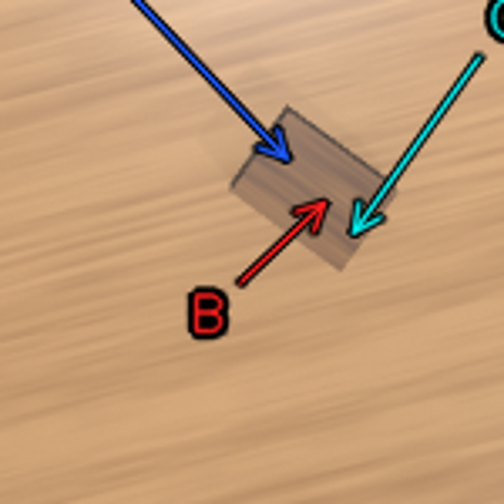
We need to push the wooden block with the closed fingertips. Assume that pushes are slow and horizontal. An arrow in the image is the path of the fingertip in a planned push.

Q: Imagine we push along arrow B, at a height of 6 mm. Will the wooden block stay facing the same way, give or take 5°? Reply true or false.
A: false
